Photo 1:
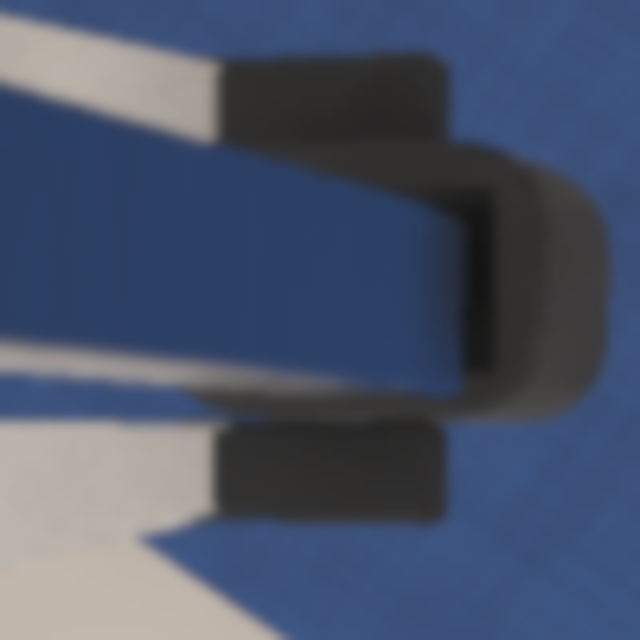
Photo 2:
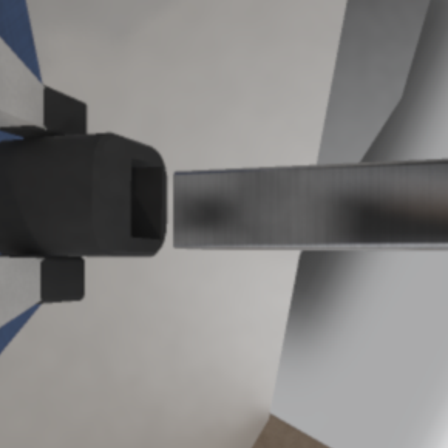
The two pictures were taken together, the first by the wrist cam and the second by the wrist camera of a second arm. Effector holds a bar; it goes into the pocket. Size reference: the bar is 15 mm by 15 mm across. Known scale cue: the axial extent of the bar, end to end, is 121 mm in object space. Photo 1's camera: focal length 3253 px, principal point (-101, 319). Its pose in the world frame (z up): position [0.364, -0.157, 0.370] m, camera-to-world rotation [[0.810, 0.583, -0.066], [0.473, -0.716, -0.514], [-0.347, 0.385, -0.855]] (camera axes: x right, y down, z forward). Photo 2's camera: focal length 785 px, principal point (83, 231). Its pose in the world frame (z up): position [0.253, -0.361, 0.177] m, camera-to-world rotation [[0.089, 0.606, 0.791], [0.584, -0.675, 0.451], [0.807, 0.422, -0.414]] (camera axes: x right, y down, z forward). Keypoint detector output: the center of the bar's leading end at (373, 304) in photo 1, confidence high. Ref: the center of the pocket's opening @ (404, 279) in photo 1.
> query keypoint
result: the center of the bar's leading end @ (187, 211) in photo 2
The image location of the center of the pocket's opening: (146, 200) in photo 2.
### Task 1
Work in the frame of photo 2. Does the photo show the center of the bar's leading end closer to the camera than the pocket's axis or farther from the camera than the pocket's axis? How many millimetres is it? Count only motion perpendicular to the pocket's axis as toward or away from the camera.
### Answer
0 mm
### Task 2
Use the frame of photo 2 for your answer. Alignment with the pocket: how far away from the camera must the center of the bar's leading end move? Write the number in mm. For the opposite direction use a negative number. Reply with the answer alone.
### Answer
0
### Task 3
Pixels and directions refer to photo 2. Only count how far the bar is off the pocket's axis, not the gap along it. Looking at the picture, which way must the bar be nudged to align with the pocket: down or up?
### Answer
Up
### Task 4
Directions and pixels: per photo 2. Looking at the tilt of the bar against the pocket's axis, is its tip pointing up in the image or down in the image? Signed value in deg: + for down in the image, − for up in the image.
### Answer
0
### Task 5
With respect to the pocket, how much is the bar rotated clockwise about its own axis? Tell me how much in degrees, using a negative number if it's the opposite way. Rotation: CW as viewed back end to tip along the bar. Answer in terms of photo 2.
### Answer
0
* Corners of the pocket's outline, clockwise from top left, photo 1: (315, 188), (497, 184), (495, 373), (313, 372)
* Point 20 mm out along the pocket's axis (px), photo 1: (335, 265)
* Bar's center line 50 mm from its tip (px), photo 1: (167, 267)
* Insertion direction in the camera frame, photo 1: [0.41, 0.05, 0.91]
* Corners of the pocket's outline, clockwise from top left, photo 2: (131, 157), (162, 166), (161, 240), (130, 237)
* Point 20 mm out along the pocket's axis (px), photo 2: (241, 197)
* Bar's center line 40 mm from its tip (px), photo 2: (400, 207)
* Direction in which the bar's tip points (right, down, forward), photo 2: [-0.88, 0.01, 0.48]
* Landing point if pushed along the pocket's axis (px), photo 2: (146, 212)
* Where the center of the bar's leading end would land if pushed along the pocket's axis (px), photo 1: (402, 309)
